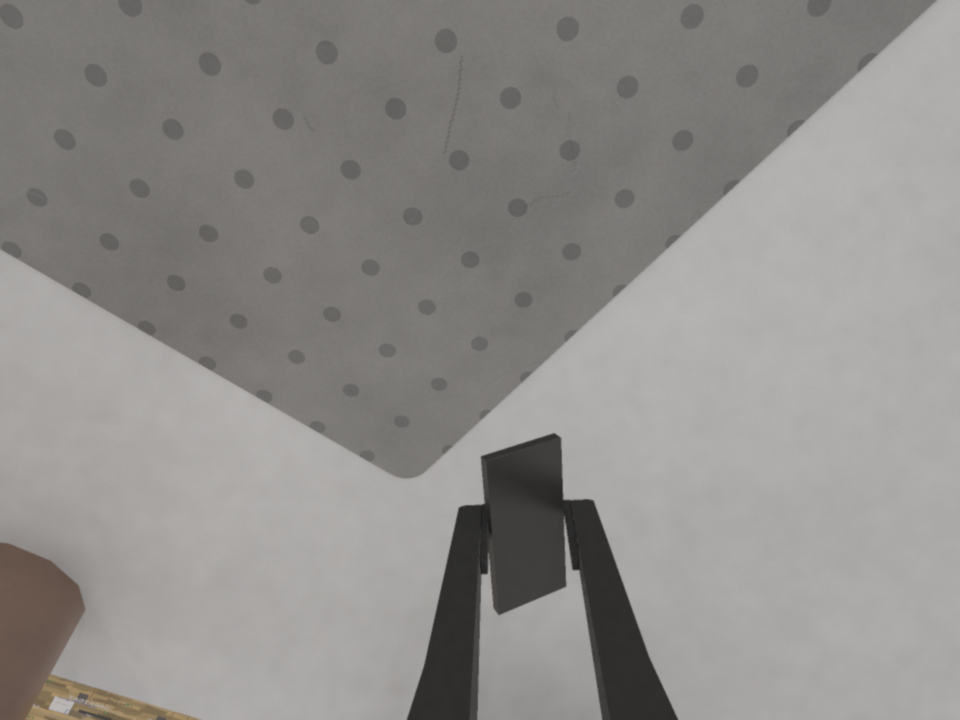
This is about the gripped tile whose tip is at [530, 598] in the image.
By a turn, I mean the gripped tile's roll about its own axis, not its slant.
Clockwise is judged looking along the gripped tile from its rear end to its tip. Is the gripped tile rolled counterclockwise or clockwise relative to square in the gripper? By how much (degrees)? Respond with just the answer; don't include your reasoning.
Counterclockwise, 28°
